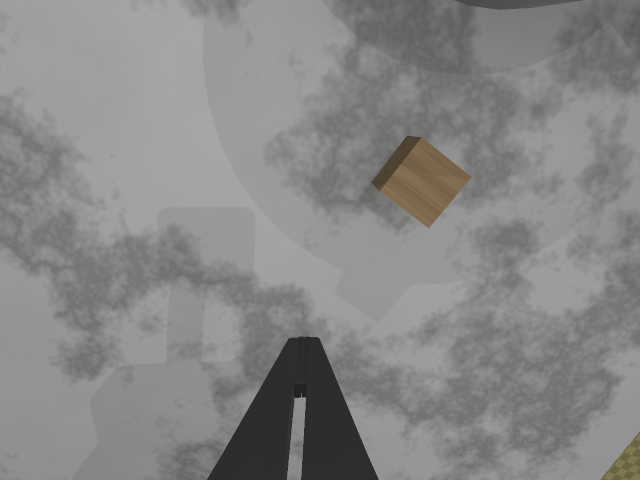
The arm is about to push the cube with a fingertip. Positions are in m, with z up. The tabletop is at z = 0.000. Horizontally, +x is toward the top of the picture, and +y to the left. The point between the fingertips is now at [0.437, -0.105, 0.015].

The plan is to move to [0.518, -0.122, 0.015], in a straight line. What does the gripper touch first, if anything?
Nothing

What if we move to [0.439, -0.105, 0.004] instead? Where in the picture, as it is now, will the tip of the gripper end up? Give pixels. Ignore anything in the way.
[305, 325]

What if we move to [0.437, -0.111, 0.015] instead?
[319, 342]
